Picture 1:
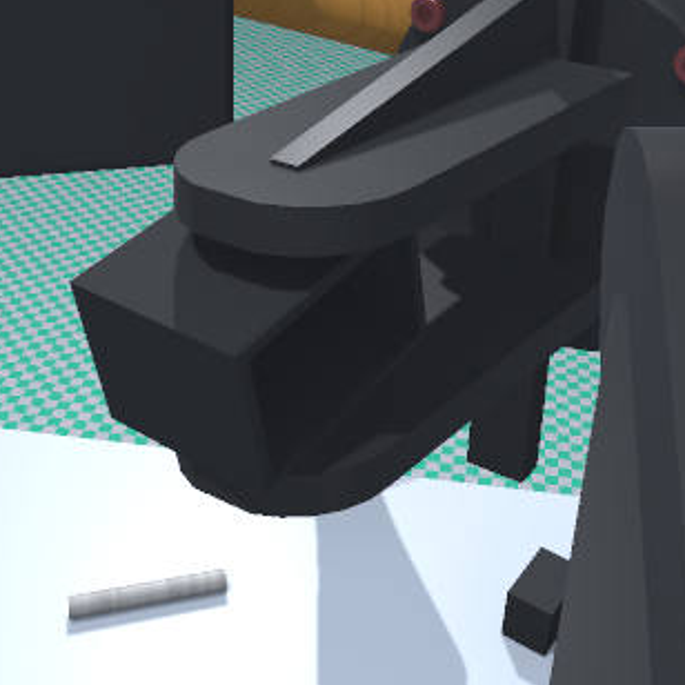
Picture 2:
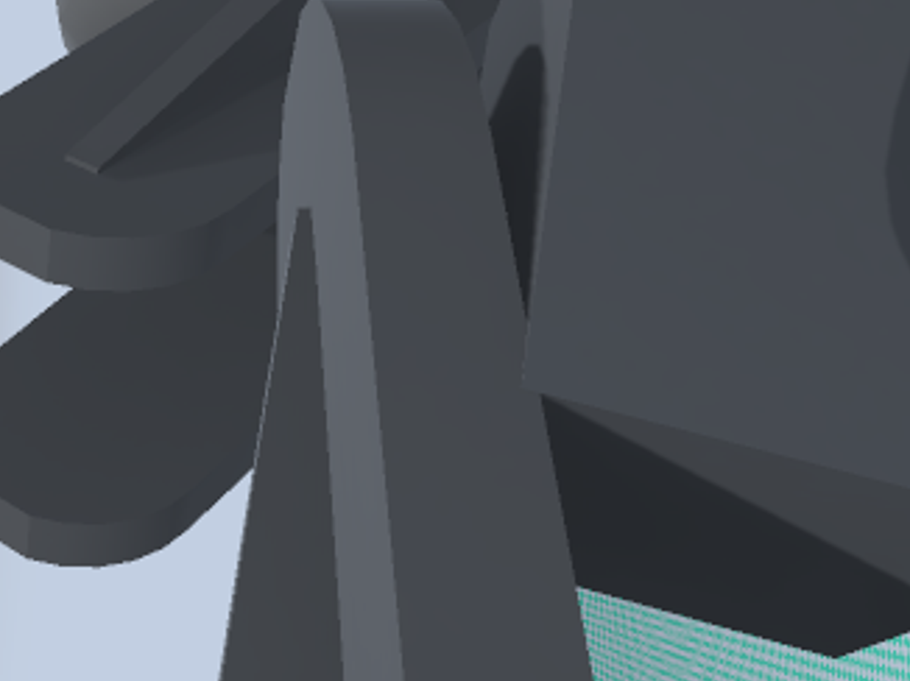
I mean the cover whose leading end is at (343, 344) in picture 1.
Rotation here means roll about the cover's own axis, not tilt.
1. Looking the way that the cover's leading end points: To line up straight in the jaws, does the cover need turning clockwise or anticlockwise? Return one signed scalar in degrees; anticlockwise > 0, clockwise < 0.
15.0
